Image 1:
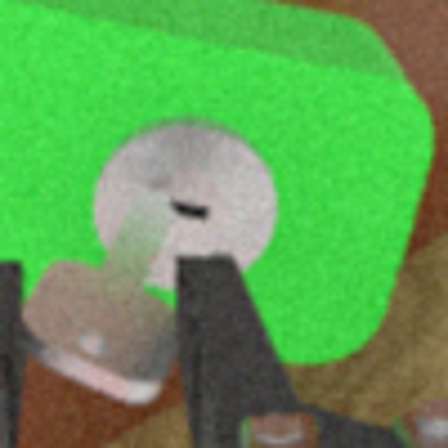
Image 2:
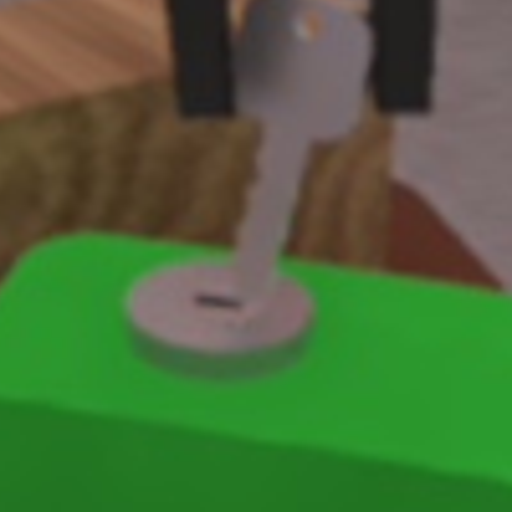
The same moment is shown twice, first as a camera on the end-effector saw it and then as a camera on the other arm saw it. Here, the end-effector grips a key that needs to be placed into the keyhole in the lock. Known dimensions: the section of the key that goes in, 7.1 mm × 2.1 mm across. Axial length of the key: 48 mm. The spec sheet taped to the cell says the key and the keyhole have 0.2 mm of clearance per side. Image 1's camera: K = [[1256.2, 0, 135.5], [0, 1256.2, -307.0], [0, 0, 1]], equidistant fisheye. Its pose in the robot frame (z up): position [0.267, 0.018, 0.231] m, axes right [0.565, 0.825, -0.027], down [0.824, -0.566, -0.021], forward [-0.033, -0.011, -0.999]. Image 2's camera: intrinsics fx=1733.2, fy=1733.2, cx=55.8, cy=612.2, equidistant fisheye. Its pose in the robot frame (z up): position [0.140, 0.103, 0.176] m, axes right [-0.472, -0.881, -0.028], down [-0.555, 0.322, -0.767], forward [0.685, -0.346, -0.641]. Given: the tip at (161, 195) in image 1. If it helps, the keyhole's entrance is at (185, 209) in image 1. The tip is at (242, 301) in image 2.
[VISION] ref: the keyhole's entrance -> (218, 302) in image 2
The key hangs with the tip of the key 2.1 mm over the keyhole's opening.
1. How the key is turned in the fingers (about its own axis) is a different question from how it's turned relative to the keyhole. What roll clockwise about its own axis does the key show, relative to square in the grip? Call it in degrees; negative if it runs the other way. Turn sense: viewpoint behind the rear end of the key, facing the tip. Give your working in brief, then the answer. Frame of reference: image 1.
Across its tip, its midline runs from (155, 192) to (168, 198)
Square in the fingers, that would run from (155, 194) to (168, 195)
So it's rolled about 23° clockwise
Answer: 23
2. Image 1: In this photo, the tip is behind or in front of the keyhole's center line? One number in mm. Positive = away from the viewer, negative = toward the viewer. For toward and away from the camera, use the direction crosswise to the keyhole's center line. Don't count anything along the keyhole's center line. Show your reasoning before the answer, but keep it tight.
Image 1: tip at (161, 195), keyhole at (185, 209)
Image 2: tip at (242, 301), keyhole at (218, 302)
Let g be the gap along the axis, d the offset away from image 1's camera, and s the offset to the right in image 1
s ≈ -3.5 mm
In image 1 it looks -2.4 mm out along the axis: 0.38 g + 0.92 d + 0.02 s = -2.4
In image 2 it looks 0.2 mm out along the axis: 0.87 g + 0.49 d = 0.2
Solving: g = 2.2 mm, d = -3.4 mm
Answer: -3.4
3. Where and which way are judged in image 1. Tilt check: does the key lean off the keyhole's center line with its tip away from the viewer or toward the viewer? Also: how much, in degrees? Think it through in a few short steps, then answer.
Tip at (161, 195)
30 mm back along its center line: (116, 296)
If it were straight, that would be at (160, 277)
The difference has a component of 20.5 px away from the viewer
At about 6.66 px/mm, that's 20.5 / 6.66 = 3.1 mm
Its rear end leans asin(3.1 / 30) = 6° that way, so its tip points toward the viewer
Answer: toward, 6 deg
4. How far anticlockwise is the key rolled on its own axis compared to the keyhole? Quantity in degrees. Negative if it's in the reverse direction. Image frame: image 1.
-11
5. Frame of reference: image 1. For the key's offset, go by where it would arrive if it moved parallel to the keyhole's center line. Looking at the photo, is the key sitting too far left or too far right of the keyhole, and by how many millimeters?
Too far left, 3.5 mm
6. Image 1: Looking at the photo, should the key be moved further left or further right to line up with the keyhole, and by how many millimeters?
Further right, 3.5 mm
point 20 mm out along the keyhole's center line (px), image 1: (186, 262)
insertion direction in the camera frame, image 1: [0.03, 0.02, 1.00]
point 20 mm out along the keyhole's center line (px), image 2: (221, 182)
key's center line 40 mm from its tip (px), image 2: (305, 48)
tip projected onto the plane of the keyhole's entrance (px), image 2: (242, 314)
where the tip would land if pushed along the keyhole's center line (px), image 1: (162, 190)
